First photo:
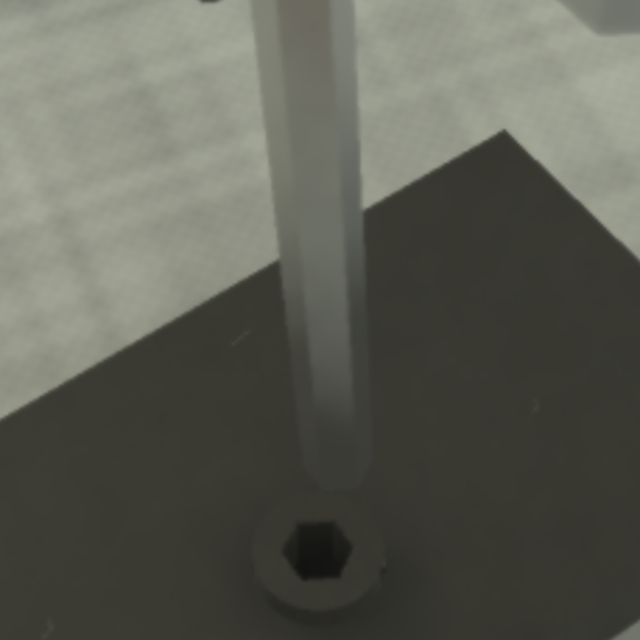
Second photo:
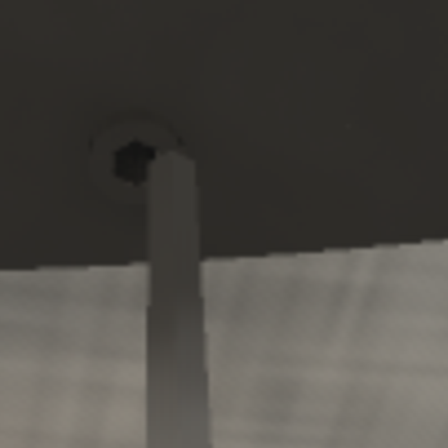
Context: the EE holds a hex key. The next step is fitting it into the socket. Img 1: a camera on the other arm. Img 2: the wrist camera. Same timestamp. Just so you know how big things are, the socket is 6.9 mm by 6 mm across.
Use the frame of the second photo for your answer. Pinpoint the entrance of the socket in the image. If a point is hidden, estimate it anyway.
(136, 163)
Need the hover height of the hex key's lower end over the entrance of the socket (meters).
0.0074 m
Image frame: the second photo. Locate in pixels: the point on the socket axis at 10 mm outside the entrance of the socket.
(138, 204)
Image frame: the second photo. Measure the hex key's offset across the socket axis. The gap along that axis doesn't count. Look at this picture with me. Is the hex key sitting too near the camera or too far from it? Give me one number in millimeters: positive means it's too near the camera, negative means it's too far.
+2.8 mm
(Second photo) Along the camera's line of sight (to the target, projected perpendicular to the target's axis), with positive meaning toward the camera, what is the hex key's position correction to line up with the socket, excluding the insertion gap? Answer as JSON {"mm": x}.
{"mm": -2.8}
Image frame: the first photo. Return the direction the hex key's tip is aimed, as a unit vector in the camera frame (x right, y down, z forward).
[0.10, 0.51, 0.85]
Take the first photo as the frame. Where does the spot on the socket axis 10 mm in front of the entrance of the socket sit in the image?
(317, 498)
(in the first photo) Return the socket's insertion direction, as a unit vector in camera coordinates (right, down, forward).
[0.05, 0.52, 0.85]
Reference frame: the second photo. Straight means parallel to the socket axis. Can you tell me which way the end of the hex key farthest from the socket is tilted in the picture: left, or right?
Left
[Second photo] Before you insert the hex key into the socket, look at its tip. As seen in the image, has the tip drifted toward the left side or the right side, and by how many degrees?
The right side, 2 degrees
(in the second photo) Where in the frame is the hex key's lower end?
(172, 171)
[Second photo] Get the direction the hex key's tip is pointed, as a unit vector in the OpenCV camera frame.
[0.00, -0.32, 0.95]
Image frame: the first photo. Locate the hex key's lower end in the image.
(338, 465)
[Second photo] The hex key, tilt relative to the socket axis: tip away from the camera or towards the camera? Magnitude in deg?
Away, 1°
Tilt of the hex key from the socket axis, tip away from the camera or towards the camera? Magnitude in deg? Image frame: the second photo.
Away, 1°
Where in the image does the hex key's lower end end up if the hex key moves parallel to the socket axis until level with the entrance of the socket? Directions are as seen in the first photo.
(337, 504)
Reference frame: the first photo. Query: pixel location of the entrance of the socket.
(318, 549)
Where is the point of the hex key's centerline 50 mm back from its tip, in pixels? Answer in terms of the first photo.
(309, 90)
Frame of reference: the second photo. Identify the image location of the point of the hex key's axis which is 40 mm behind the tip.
(177, 379)
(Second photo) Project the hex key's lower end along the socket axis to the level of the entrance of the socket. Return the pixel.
(169, 142)
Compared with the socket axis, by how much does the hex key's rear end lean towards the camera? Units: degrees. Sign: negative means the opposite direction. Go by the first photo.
0
